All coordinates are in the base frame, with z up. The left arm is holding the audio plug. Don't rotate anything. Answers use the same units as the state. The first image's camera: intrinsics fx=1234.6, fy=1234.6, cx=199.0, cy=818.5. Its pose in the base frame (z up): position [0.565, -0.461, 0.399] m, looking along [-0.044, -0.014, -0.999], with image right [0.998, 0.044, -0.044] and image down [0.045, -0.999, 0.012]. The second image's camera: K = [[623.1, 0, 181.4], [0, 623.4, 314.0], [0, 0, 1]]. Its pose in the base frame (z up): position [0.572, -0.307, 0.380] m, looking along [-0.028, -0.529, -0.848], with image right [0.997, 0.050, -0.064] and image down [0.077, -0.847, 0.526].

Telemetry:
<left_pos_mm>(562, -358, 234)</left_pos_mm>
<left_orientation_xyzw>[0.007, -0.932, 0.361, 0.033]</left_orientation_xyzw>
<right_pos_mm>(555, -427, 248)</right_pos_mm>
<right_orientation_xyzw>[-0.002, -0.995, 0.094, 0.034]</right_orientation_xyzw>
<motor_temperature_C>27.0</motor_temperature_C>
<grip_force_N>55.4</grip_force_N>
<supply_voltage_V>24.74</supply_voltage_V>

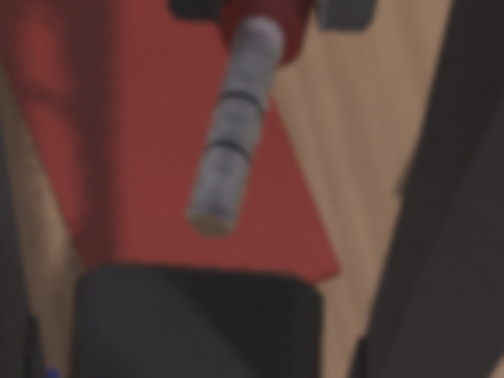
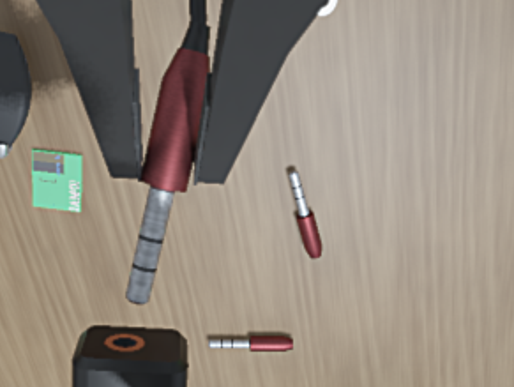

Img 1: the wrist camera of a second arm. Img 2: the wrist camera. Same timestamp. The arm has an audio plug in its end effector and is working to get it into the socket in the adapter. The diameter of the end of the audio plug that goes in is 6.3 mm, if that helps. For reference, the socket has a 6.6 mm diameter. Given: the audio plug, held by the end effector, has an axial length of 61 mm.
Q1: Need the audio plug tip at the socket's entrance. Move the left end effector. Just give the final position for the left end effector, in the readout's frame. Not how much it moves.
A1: (559, -370, 236)

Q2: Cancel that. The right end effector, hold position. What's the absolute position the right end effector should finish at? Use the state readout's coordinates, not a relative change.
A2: (555, -427, 248)
